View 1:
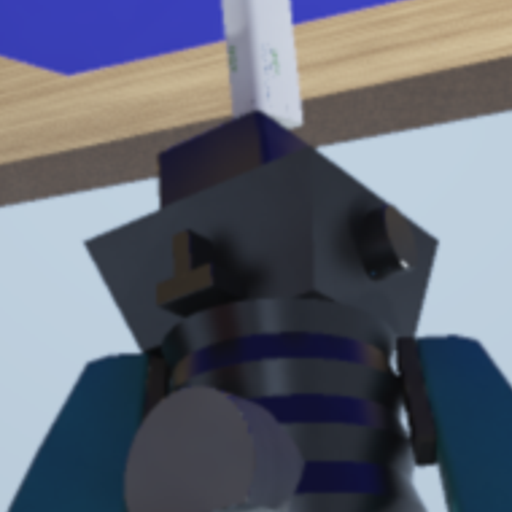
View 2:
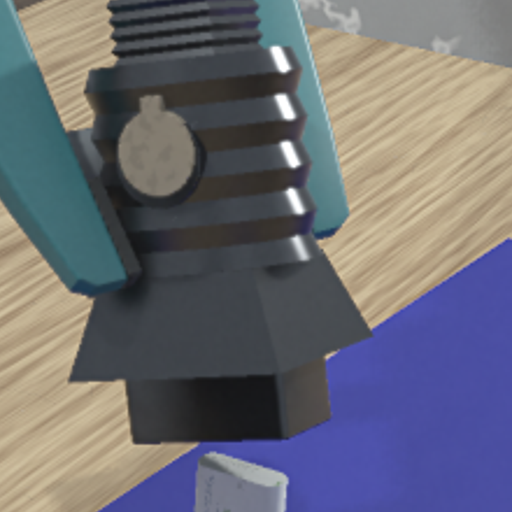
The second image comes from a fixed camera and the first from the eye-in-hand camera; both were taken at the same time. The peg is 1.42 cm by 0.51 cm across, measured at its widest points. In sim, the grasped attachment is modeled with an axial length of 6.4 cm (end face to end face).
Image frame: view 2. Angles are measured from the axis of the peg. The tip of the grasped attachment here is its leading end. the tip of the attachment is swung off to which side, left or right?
right
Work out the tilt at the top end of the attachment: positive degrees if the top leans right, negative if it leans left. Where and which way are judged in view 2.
-11°
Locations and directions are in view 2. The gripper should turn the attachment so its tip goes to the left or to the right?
So the tip goes to the left.
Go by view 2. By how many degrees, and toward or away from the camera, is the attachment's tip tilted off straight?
18 degrees, toward the camera.
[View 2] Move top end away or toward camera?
toward
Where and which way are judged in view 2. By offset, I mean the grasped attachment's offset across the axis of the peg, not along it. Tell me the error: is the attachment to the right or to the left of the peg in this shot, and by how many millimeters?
To the left, 2.0 millimeters
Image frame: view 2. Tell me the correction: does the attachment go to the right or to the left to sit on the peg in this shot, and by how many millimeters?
To the right, 2.0 millimeters
